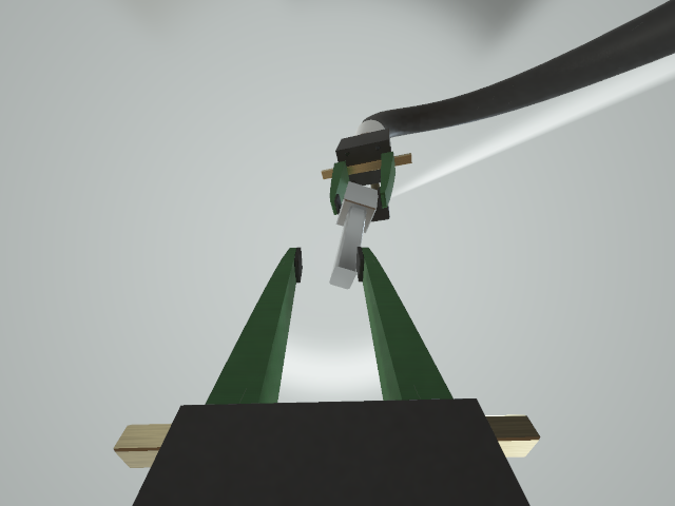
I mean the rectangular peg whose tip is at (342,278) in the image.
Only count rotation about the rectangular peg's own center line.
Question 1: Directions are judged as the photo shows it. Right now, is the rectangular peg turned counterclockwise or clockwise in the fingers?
Clockwise
